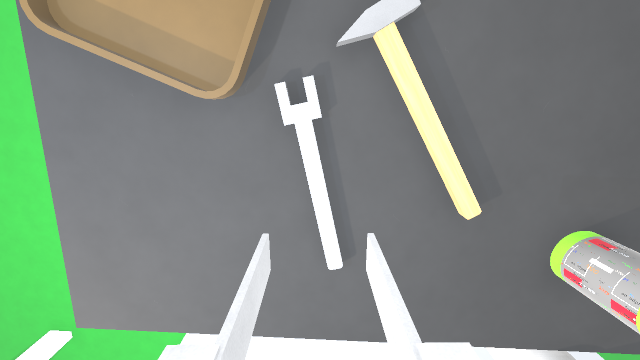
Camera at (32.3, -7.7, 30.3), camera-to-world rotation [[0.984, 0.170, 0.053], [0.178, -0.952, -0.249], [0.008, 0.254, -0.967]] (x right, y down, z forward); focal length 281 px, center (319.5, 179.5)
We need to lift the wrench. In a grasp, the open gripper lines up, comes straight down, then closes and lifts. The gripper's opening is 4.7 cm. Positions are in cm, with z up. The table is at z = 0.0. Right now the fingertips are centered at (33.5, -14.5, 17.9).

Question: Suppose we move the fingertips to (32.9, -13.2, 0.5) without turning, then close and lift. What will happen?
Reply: It's held firmly, and lifts cleanly.

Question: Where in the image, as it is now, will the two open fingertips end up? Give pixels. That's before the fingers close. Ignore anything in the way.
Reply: (293, 159) and (336, 158)

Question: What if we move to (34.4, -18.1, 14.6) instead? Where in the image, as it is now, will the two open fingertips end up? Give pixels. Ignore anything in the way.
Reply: (284, 278) and (358, 277)

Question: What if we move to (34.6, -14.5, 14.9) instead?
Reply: (296, 229) and (376, 228)

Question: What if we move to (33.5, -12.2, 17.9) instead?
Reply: (276, 208) and (376, 208)

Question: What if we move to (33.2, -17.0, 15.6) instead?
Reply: (265, 269) and (345, 268)

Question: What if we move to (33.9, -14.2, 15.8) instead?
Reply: (283, 229) and (367, 229)

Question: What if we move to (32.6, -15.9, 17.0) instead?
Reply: (252, 264) and (341, 263)

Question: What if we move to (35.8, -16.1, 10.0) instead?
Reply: (312, 224) and (373, 223)

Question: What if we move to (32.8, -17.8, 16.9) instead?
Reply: (252, 294) and (337, 293)
